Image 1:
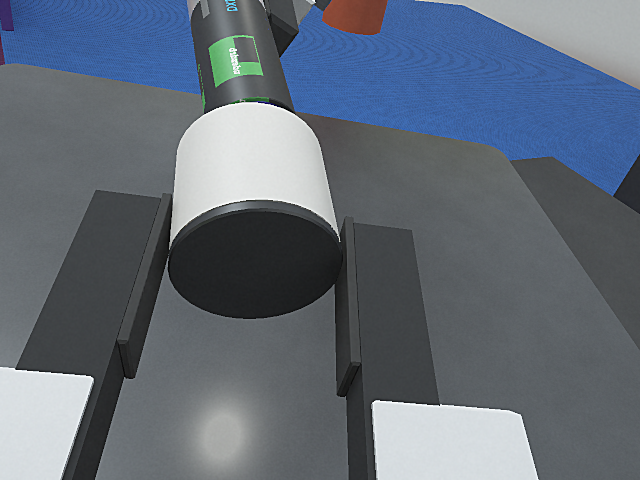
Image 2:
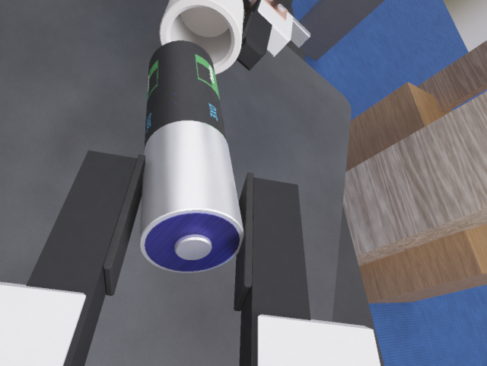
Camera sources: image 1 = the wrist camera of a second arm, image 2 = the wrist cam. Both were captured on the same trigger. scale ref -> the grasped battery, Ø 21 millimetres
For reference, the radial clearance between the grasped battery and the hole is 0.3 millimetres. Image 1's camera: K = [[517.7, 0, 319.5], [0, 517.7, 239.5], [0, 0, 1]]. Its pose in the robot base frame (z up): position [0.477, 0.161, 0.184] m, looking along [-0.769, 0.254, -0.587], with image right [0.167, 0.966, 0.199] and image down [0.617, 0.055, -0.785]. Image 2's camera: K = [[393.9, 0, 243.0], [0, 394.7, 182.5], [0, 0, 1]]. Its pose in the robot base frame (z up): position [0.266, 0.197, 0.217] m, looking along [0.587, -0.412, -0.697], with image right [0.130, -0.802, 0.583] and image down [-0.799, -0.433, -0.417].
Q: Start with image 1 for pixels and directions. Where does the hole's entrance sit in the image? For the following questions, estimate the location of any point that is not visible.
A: (250, 163)
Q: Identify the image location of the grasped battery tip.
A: (254, 134)
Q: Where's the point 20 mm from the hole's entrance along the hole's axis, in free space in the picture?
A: (246, 106)
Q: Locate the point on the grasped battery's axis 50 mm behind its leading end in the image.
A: (226, 8)
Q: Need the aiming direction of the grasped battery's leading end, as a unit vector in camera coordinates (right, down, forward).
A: [0.22, 0.82, -0.53]
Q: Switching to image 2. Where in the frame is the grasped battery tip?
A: (181, 71)
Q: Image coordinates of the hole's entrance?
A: (200, 40)
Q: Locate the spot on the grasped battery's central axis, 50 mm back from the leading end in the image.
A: (188, 176)
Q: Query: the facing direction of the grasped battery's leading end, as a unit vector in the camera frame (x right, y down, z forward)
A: [-0.14, -0.70, 0.70]
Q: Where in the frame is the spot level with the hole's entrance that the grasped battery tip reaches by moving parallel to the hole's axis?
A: (188, 46)
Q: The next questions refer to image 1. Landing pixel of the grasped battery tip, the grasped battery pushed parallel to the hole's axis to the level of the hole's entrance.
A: (257, 182)
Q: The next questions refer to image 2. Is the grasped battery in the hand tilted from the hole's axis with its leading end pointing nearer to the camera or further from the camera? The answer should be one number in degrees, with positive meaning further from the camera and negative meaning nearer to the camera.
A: 4
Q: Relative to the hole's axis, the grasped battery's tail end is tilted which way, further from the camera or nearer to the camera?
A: Nearer
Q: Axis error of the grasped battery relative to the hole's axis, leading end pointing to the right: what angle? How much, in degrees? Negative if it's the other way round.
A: -9
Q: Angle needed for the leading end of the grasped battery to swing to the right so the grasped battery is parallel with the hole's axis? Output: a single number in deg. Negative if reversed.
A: 9
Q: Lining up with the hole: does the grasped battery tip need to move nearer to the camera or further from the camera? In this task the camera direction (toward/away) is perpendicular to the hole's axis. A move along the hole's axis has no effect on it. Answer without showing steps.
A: Nearer
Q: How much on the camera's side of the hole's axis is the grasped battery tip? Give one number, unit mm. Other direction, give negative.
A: -3.9
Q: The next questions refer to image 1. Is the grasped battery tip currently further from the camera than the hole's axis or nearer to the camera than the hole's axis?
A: Further
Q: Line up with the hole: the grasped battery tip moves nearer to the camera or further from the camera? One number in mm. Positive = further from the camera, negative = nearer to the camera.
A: -5.2
